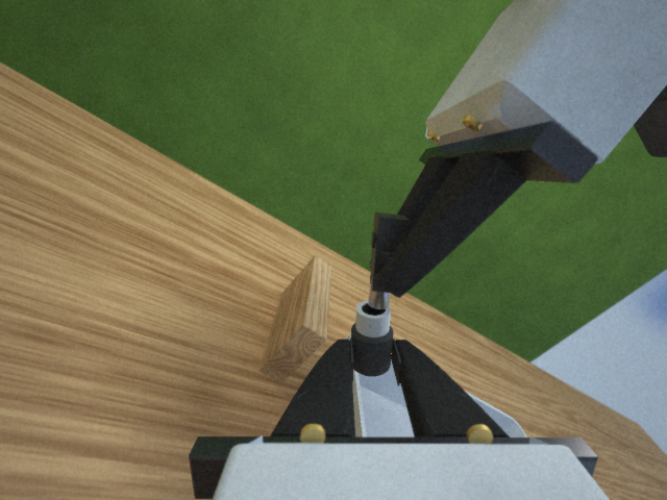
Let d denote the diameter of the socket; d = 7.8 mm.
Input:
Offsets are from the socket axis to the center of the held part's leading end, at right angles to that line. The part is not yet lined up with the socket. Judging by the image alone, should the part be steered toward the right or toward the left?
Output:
Toward the left

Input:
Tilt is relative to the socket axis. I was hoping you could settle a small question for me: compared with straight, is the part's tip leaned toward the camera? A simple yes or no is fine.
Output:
Yes

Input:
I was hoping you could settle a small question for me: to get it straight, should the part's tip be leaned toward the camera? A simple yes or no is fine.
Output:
No

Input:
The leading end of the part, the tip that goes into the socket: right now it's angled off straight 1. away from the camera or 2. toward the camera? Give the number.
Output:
2

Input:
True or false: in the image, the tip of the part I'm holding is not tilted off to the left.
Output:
False

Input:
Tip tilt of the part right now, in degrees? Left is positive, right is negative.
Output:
+5°
